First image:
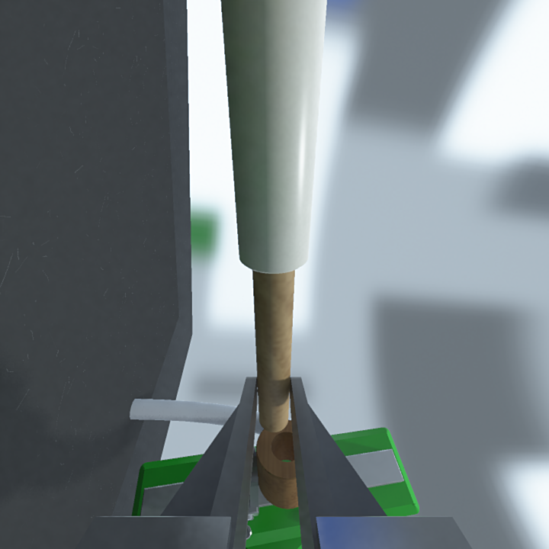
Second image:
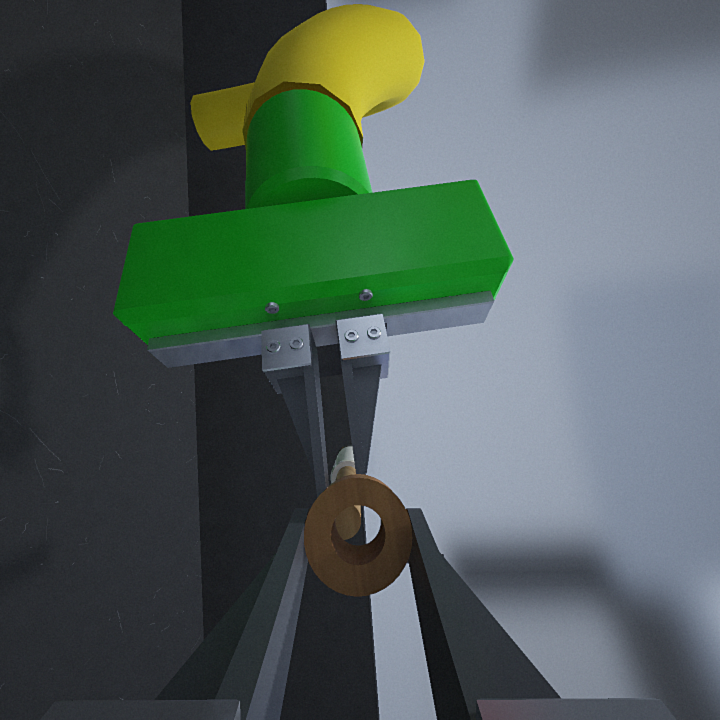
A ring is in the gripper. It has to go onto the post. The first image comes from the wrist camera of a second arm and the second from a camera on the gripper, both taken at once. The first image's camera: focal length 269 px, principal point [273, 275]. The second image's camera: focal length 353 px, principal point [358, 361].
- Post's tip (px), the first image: [273, 417]
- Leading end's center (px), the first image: [286, 446]
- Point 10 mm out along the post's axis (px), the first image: [273, 434]
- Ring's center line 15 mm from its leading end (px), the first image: [286, 474]
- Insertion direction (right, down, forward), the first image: [0.00, -0.86, -0.50]
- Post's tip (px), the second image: [342, 520]
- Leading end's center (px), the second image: [358, 520]
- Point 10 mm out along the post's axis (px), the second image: [341, 534]
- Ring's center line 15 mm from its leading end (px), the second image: [358, 534]
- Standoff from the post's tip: 12 mm
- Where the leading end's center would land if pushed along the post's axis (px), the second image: [357, 506]
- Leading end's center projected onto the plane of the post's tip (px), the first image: [287, 426]

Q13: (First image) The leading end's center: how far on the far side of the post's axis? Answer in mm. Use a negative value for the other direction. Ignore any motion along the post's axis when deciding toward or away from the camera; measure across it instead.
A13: -3

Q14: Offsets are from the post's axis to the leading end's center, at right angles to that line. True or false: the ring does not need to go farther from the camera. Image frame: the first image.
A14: False

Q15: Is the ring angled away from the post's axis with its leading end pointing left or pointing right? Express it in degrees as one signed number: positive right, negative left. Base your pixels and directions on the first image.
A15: -1

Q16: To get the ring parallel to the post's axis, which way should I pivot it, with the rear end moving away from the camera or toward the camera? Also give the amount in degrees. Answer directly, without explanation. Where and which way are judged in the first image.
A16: Away, 8°

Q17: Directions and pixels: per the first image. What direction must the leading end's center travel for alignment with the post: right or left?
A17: Left

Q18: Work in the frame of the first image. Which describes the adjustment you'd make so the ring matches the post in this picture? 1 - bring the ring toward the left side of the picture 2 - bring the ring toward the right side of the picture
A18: 1

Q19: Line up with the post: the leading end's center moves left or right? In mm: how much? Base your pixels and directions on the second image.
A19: Left, 4 mm

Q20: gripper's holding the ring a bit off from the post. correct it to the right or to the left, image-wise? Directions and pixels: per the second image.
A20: to the left
